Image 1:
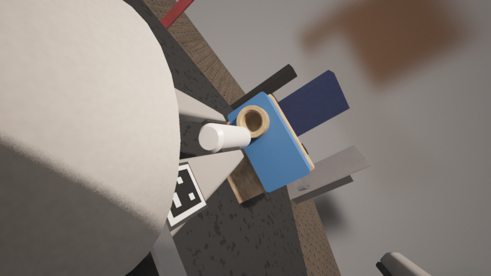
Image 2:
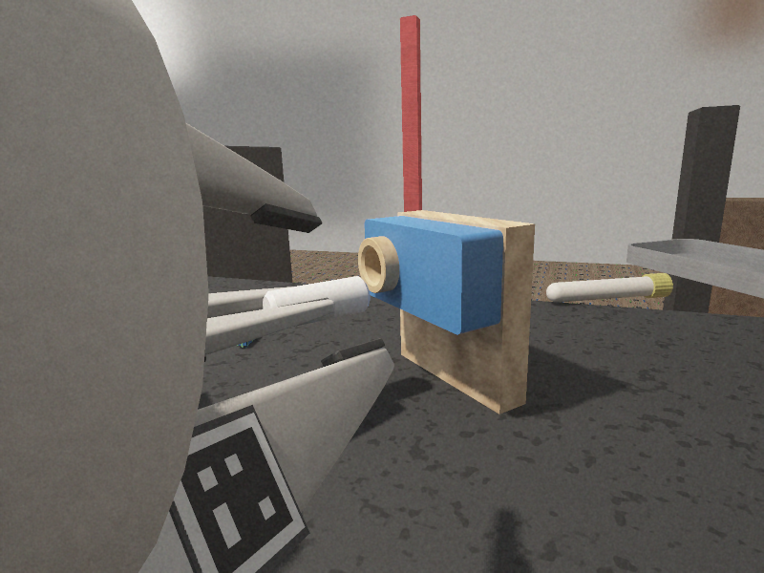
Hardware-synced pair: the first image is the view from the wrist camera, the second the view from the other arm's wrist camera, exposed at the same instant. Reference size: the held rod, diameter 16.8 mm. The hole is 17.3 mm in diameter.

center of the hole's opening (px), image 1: [251, 121]
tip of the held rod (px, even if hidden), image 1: [241, 137]
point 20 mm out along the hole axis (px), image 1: [241, 119]
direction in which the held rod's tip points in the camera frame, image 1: [0.38, -0.01, 0.93]
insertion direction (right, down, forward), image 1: [0.38, -0.01, 0.93]
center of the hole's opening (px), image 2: [370, 265]
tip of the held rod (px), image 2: [363, 293]
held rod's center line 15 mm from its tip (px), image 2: [333, 298]
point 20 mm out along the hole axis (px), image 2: [333, 271]
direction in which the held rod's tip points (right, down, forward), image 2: [0.86, -0.16, 0.49]
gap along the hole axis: 9.6 mm
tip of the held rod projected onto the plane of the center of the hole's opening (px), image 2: [381, 290]
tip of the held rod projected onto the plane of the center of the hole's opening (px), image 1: [246, 137]
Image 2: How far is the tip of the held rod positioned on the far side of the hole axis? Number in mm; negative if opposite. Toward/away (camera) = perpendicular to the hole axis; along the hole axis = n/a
-6.1
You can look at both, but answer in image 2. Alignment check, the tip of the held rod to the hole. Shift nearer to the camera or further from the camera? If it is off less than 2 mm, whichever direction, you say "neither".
further
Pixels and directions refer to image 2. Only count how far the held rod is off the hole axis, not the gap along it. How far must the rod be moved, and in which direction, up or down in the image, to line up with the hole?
12.3 mm up
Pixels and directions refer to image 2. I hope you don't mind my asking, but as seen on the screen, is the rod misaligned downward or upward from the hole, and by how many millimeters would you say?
Downward, 12.3 mm
